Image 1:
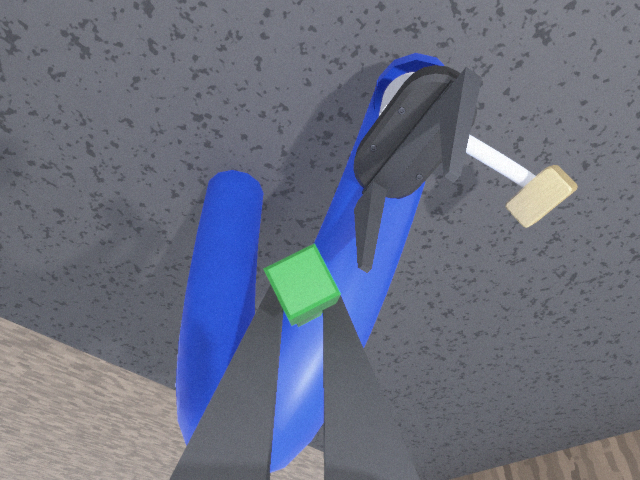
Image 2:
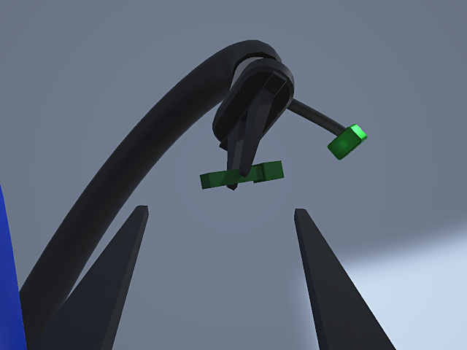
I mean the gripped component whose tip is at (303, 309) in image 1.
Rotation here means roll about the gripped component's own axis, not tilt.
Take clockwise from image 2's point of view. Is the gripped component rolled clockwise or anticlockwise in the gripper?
clockwise
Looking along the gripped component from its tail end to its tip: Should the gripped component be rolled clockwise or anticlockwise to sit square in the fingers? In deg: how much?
28° clockwise
